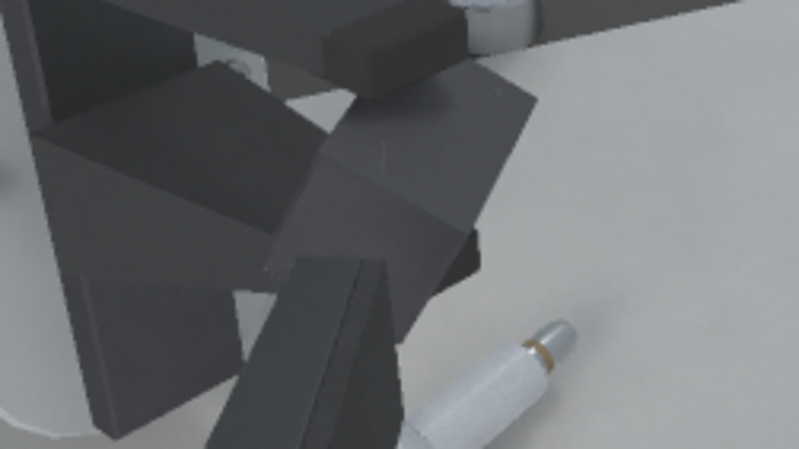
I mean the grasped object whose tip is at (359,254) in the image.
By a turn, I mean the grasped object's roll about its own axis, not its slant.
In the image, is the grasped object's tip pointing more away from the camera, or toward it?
toward
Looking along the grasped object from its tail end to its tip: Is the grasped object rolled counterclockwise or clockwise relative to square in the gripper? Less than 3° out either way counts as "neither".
counterclockwise
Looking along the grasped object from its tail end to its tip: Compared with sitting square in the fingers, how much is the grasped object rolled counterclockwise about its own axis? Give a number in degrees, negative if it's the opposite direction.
29
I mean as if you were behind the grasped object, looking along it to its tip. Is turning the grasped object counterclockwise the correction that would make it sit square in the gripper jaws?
no
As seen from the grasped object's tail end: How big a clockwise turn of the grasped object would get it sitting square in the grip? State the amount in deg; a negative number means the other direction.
29
